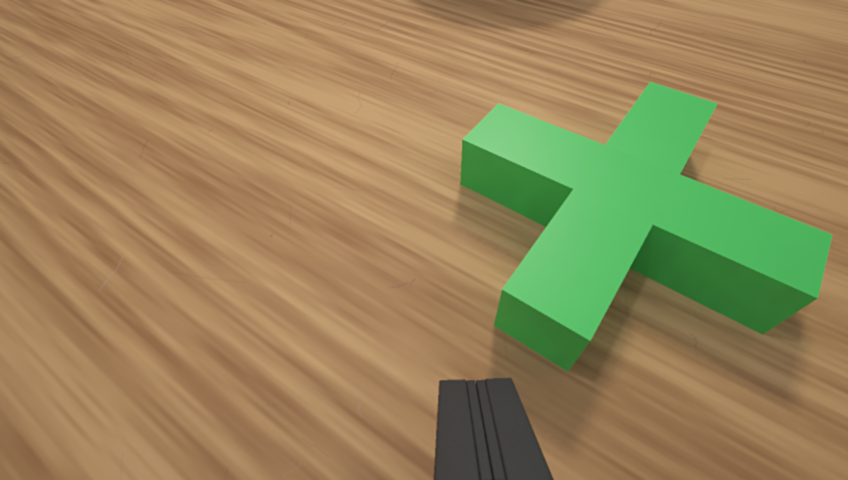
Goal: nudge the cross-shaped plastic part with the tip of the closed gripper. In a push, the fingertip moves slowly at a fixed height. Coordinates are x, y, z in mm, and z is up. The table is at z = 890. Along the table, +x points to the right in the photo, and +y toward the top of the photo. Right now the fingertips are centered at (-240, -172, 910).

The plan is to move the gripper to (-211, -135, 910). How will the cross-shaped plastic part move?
It slides along with almost no turn.
